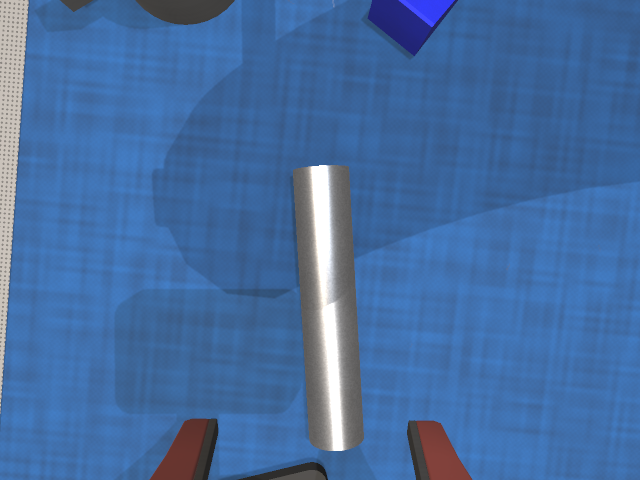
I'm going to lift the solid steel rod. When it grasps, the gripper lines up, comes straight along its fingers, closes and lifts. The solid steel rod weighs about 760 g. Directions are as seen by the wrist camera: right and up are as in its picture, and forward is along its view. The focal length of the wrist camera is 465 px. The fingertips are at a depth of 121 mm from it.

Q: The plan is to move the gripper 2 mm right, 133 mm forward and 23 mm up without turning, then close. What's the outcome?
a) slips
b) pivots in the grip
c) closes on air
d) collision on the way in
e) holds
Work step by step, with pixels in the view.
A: Open fingertips: (274, 286) and (364, 287)
Their height above the table: 8 mm
Way in: clear.
The fingers overlap it by 25 mm from their tips.
Width at the pads: 29 mm
Once gripped, the pads press on it about 5° from head-on.
Weight: about 760 g
Center of mass: (328, 304)
The pads can hold that.
Answer: e
